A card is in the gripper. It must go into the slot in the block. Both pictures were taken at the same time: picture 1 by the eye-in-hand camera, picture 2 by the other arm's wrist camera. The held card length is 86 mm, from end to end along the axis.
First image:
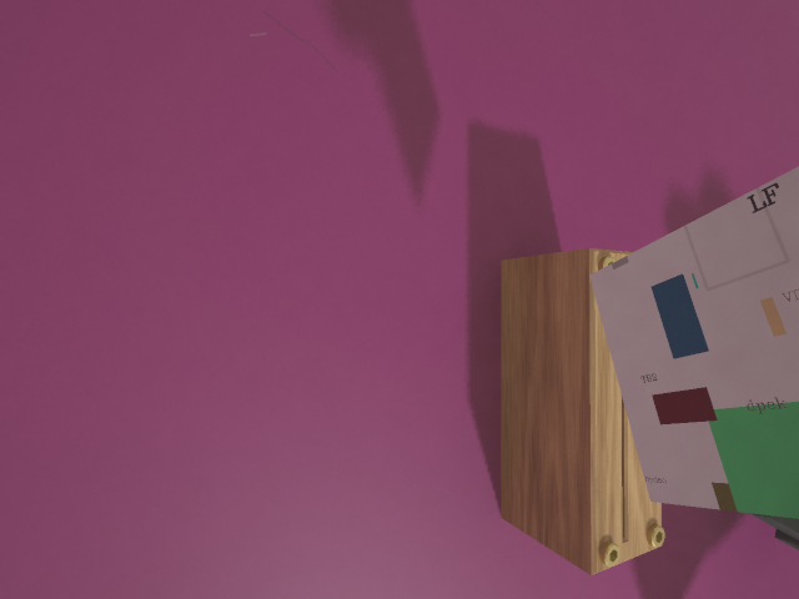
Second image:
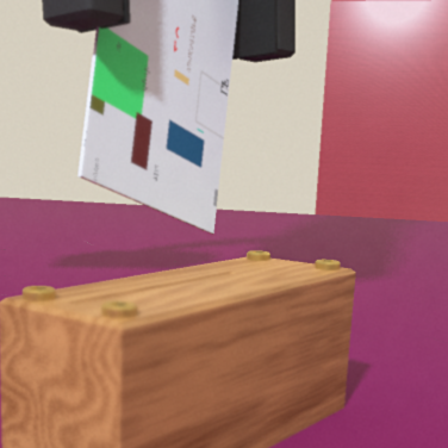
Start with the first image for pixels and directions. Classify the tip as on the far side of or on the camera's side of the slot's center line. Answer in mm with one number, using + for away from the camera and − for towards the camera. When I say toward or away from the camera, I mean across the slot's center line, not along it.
-27
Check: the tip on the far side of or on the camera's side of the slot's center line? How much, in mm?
27 mm to the camera's side
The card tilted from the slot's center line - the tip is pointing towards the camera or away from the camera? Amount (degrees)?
13° away
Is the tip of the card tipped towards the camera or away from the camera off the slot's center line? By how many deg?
13° away
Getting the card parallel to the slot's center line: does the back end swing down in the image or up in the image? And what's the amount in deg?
15° down
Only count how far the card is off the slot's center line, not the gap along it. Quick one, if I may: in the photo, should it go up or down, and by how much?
Down, 16 mm
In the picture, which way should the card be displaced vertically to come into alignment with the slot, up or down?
Down
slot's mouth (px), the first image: [624, 445]
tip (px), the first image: [618, 379]
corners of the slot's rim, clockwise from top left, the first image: [622, 355], [625, 355], [626, 536], [623, 537]
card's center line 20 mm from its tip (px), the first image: [695, 364]
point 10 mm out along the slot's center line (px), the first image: [658, 456]
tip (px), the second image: [153, 208]
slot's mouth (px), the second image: [162, 285]
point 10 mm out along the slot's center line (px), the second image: [164, 240]
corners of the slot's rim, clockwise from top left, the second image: [74, 301], [228, 272], [232, 273], [79, 302]
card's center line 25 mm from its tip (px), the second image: [163, 112]
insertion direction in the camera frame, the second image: [-0.03, 0.97, 0.25]
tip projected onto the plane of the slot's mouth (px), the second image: [151, 263]
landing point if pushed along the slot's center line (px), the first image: [571, 372]
